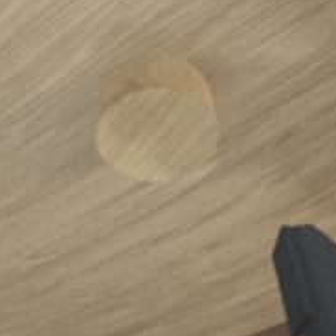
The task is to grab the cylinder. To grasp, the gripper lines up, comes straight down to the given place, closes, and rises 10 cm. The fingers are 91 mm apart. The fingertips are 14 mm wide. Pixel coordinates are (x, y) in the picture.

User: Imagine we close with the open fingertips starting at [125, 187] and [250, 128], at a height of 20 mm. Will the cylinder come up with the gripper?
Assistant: No
